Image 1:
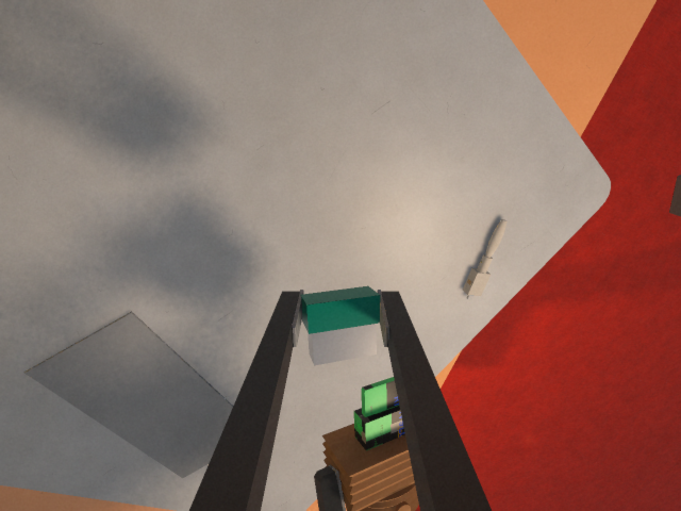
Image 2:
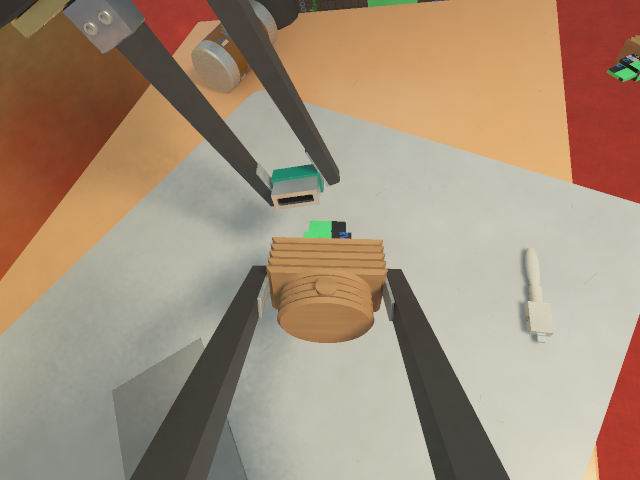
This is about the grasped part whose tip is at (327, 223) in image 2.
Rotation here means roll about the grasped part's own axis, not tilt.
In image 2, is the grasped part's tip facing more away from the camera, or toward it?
away
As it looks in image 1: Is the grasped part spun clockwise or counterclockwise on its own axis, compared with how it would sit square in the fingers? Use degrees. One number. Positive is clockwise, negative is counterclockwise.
0
